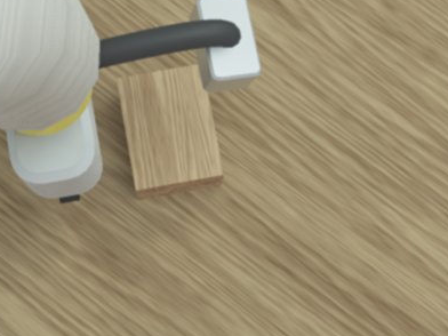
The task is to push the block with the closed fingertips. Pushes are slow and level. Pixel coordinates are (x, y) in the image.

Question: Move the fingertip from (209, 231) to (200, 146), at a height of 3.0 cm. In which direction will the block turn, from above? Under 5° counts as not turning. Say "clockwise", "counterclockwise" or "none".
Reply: counterclockwise
